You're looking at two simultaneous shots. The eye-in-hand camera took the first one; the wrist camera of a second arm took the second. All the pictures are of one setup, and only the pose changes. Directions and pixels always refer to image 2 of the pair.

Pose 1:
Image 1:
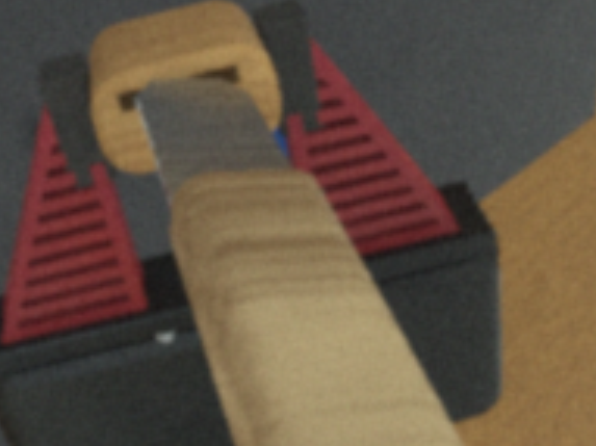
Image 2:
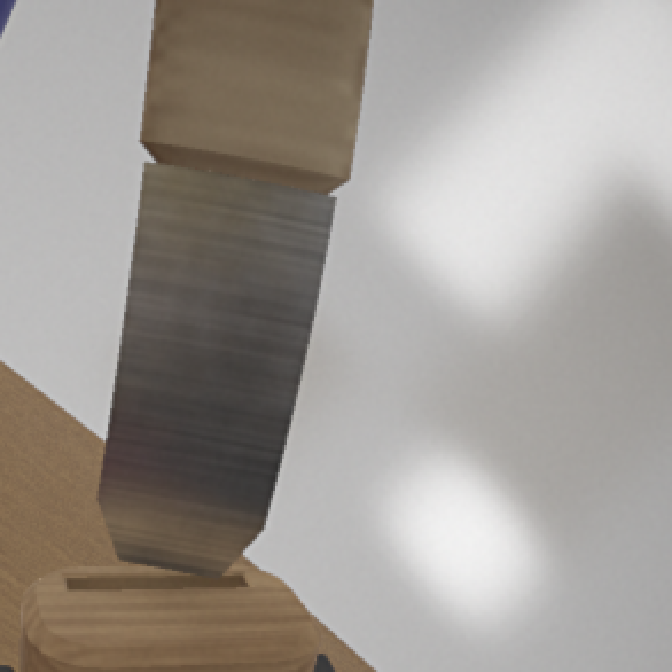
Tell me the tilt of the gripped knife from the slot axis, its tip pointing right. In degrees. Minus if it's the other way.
-5

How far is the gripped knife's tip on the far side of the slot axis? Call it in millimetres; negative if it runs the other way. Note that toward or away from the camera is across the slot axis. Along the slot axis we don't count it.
2

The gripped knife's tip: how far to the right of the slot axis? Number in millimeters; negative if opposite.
1

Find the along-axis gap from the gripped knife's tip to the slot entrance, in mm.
1 mm

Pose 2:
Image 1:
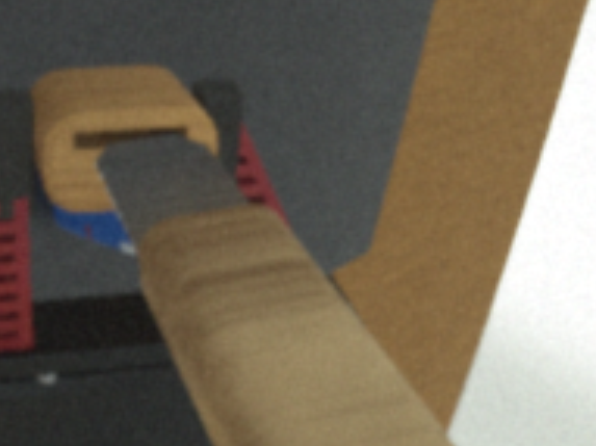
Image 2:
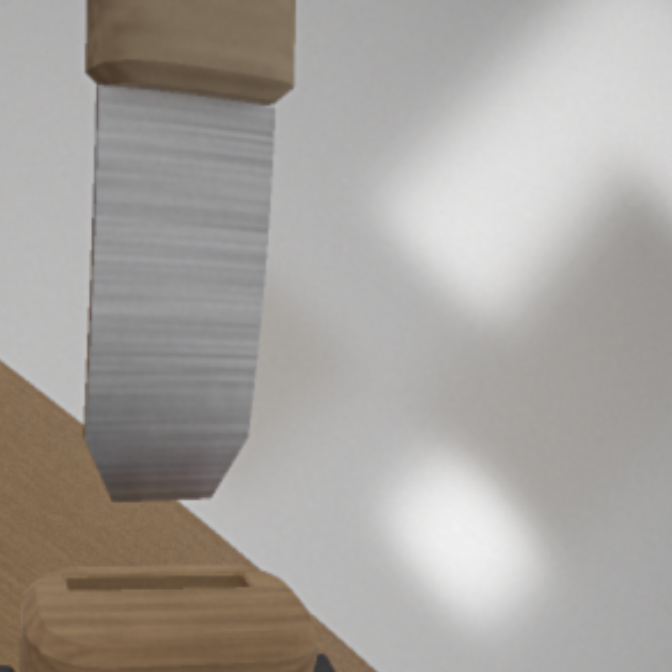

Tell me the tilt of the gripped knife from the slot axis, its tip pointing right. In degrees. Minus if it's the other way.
0

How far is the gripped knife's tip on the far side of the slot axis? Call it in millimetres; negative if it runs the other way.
3

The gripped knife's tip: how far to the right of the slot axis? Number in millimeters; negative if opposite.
-1

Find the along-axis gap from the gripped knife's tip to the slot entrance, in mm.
9 mm
